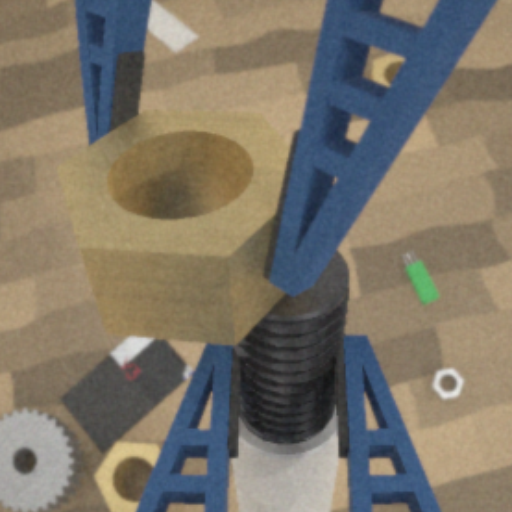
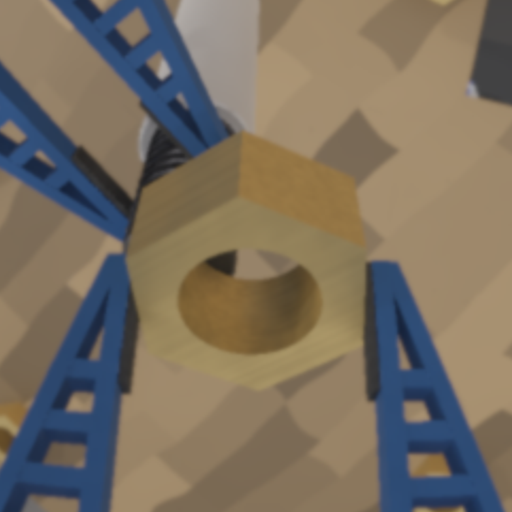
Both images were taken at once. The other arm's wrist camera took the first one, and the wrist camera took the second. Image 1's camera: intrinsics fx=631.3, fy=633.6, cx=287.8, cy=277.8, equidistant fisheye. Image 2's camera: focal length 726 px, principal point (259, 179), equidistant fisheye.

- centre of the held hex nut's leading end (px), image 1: (191, 260)
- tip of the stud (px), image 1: (287, 271)
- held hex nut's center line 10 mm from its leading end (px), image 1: (184, 210)
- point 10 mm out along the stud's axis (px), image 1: (288, 221)
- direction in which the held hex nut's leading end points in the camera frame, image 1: [-0.01, 0.69, 0.72]
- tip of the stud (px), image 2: (177, 266)
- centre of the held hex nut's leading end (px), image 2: (252, 231)
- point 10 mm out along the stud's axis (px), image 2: (171, 308)
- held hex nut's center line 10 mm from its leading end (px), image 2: (250, 272)
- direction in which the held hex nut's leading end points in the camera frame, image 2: [0.01, -0.55, 0.83]
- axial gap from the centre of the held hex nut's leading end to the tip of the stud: 1 mm
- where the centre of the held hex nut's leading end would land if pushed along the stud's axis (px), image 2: (252, 228)
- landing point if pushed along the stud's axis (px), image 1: (191, 263)

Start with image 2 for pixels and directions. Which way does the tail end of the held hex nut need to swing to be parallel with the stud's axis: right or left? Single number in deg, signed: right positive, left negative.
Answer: 0

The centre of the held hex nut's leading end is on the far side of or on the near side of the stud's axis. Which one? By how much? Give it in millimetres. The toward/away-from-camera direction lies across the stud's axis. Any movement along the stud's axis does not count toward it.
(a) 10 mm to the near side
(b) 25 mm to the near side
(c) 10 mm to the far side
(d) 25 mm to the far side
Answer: a

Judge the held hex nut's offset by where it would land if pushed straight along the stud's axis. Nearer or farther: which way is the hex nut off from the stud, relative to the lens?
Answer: Nearer

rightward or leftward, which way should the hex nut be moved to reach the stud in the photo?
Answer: leftward
